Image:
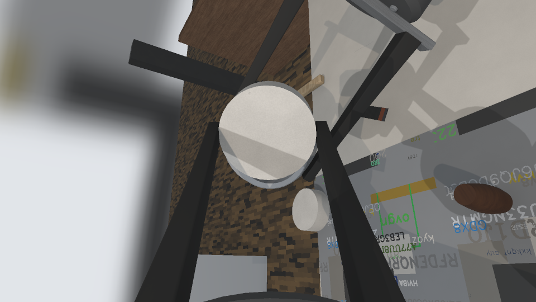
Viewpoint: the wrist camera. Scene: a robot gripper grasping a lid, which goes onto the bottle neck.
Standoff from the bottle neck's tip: 2 mm
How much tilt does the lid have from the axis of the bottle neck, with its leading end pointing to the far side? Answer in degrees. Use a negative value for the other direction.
0
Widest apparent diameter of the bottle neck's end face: 73 px
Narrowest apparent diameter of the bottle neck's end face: 68 px
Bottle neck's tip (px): (270, 155)
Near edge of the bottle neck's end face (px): (269, 119)
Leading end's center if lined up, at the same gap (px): (270, 156)
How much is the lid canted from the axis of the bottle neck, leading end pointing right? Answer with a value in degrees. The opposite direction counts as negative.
4
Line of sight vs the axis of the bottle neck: 20°
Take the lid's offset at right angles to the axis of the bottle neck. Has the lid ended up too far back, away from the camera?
No
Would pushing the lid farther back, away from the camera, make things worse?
No
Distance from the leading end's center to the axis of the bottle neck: 21 mm
